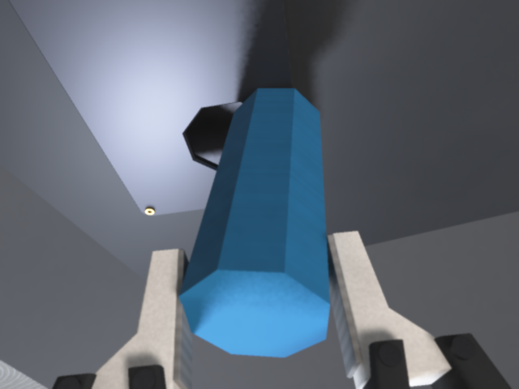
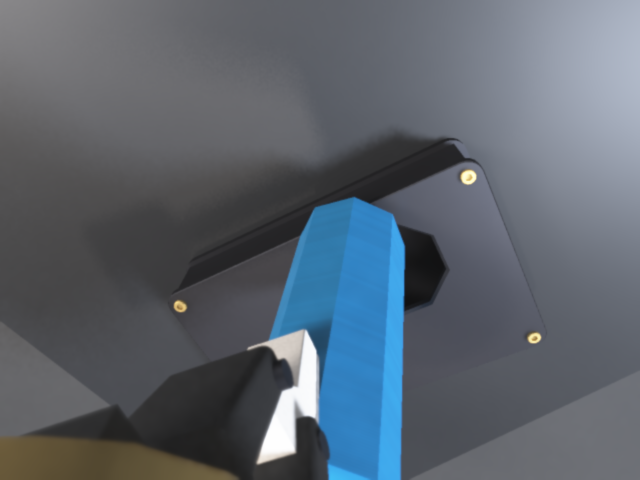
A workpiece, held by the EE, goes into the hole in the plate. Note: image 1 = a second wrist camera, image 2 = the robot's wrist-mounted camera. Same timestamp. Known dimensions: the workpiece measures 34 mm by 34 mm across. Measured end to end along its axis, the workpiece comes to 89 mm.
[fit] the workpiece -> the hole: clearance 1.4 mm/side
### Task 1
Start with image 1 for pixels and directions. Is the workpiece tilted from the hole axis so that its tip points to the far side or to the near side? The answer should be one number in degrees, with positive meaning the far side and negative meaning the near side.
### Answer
10

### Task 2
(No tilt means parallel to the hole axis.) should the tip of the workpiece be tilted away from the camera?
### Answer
no

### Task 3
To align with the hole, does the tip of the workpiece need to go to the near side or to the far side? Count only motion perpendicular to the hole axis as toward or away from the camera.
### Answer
far side

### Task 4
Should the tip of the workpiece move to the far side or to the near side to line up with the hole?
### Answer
far side

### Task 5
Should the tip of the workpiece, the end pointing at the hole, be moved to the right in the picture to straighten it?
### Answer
No

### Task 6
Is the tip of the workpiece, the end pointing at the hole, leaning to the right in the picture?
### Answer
Yes

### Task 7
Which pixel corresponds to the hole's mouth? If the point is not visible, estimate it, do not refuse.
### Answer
x=231, y=140

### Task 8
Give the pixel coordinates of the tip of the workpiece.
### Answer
x=276, y=127

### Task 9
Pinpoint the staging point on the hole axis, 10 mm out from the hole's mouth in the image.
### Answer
x=231, y=156

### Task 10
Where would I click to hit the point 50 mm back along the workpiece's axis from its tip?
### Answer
x=267, y=207

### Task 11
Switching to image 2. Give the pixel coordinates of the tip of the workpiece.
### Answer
x=351, y=241

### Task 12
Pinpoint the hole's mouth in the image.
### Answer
x=392, y=273

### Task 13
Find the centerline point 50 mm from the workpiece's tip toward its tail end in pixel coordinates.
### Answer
x=333, y=353

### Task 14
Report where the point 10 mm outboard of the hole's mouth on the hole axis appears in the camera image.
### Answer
x=395, y=287

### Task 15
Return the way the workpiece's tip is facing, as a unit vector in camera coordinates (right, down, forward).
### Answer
[0.15, -0.60, 0.78]

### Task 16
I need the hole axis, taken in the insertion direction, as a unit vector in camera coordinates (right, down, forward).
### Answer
[0.04, -0.45, 0.89]

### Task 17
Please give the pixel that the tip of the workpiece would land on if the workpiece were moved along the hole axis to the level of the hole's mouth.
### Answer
x=351, y=236

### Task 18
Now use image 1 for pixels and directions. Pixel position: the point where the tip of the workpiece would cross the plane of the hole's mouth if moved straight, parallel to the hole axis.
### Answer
x=276, y=121

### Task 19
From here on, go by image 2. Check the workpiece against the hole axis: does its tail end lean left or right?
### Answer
left

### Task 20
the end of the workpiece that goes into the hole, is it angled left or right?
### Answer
right
